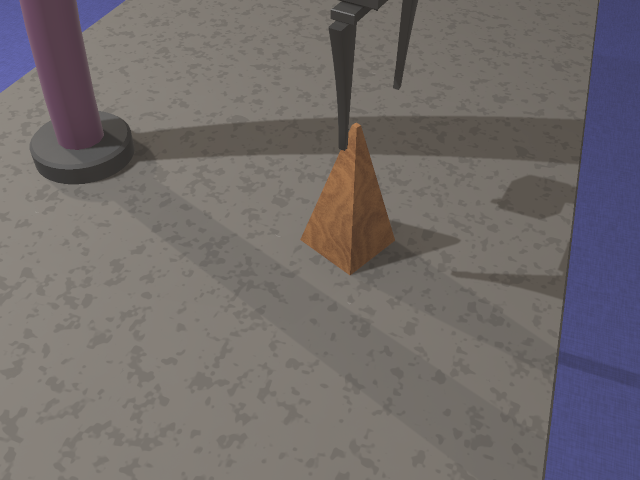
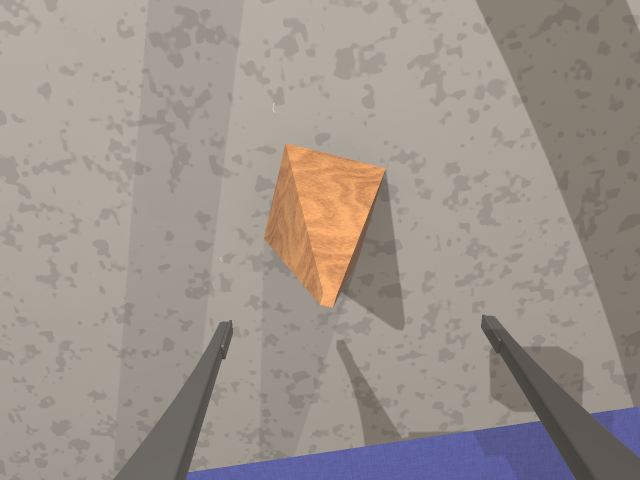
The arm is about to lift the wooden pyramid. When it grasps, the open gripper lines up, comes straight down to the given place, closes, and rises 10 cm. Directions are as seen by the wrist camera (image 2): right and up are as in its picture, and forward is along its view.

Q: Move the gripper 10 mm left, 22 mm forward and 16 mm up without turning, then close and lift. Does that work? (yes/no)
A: yes

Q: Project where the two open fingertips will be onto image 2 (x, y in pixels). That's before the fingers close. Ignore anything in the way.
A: (217, 274) and (436, 269)

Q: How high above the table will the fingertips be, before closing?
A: 90 mm

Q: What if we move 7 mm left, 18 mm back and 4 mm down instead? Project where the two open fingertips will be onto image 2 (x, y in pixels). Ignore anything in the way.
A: (197, 351) and (475, 345)
